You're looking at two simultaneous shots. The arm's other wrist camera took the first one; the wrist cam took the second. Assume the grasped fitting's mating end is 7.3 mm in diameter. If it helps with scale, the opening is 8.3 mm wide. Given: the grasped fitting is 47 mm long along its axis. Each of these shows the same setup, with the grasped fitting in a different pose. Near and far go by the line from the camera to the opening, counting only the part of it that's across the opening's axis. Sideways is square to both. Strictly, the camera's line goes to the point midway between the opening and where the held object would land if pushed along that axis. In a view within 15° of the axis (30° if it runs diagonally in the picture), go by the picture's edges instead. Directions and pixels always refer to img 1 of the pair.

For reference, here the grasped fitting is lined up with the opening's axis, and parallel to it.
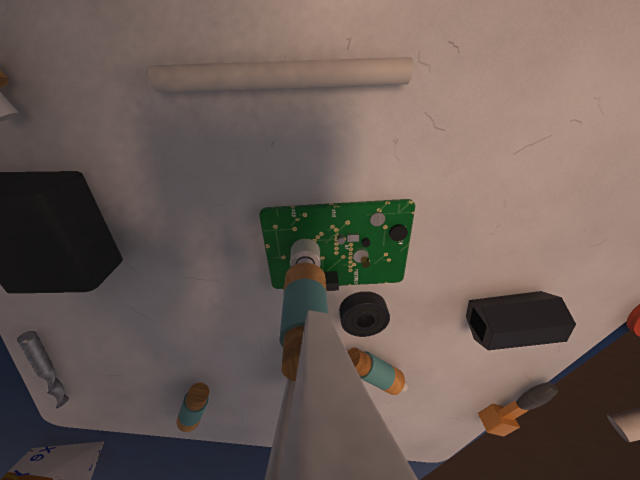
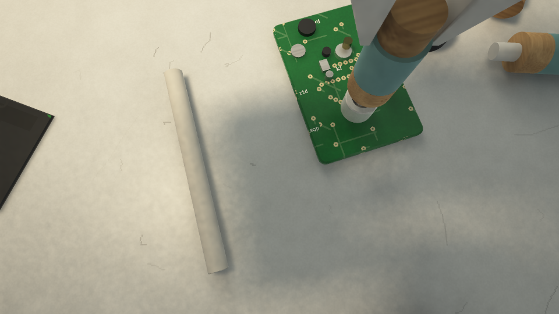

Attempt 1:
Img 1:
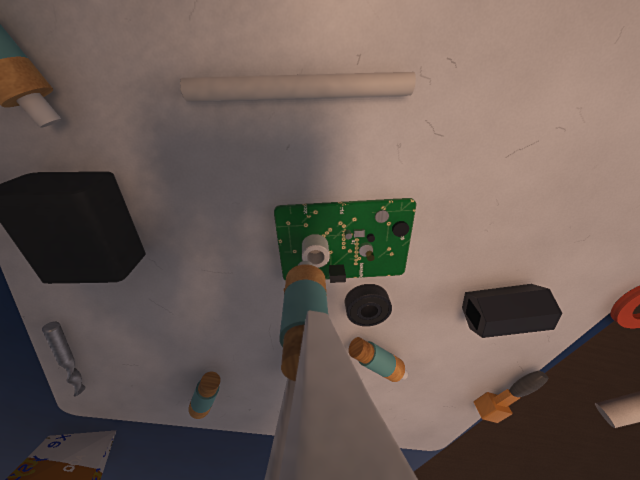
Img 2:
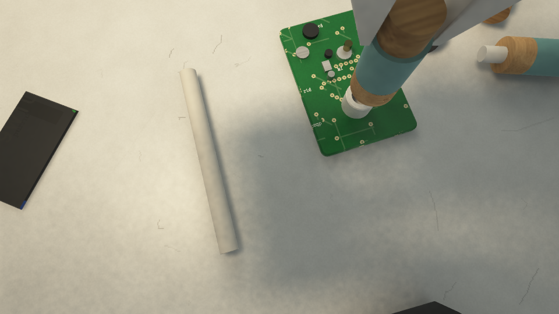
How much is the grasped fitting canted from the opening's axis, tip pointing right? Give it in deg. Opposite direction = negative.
0.6
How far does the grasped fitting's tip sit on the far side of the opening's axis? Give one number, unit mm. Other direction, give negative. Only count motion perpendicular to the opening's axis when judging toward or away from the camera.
-2

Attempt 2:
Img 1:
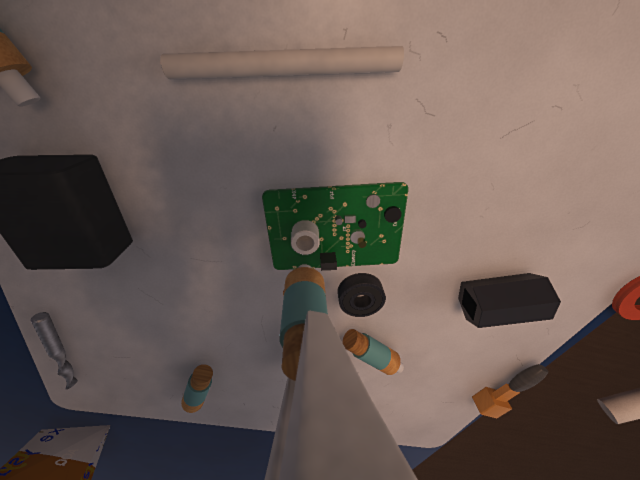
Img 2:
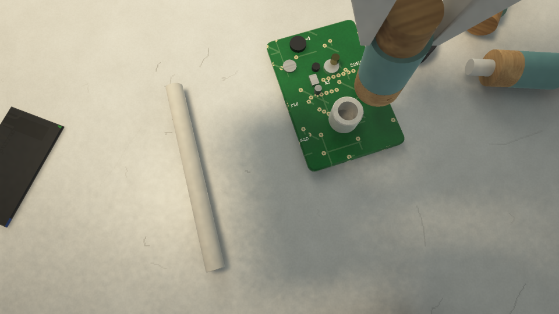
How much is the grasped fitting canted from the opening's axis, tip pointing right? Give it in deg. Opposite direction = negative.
-0.5
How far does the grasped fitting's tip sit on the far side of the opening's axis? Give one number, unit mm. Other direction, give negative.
7

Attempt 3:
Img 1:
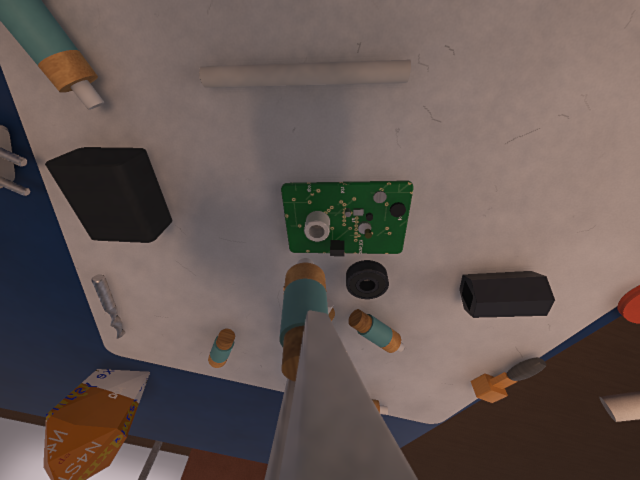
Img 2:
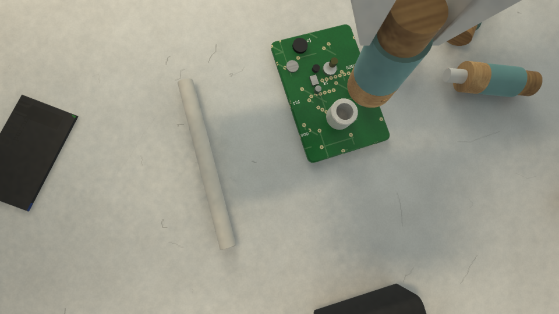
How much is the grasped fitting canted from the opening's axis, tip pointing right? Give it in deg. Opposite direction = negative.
-5.6
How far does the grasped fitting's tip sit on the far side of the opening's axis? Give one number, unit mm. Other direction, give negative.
-3

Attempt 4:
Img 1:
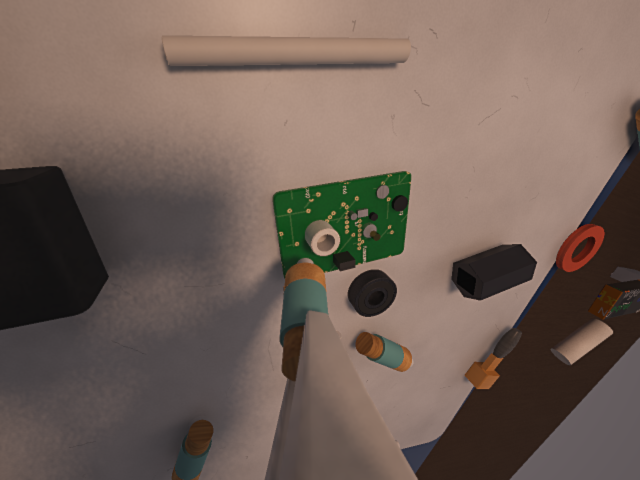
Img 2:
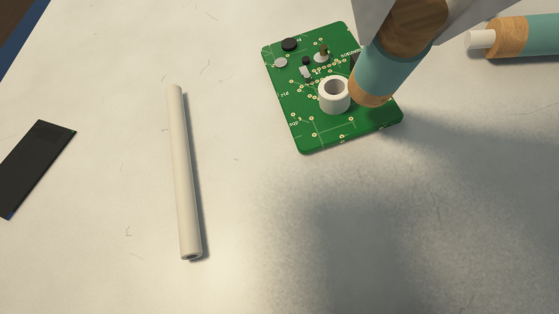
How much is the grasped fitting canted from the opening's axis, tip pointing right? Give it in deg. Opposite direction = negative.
17.4
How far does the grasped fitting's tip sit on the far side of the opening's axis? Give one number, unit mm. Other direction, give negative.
2
